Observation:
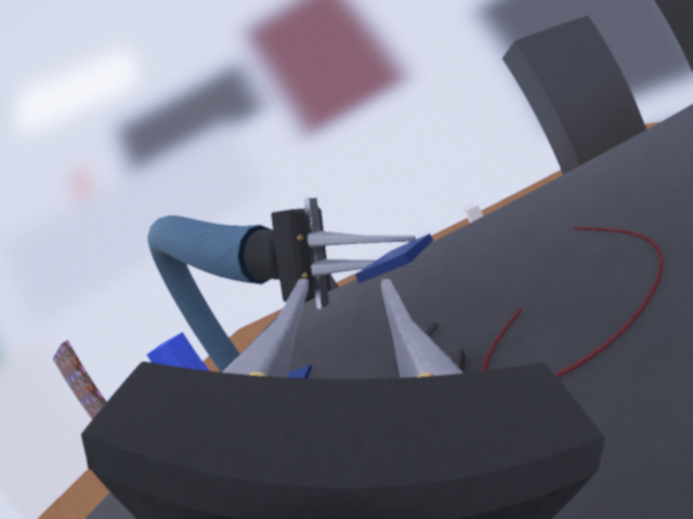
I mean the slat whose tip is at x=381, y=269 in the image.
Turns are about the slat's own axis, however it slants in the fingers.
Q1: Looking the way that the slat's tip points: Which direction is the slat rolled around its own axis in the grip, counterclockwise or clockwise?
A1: clockwise
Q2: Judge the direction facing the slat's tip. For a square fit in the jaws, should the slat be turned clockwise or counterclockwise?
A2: clockwise
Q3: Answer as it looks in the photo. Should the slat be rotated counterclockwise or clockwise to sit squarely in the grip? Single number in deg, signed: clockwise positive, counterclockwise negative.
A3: 20.8
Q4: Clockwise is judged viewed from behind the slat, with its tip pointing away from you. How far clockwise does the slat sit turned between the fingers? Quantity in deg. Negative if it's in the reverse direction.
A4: 20.8
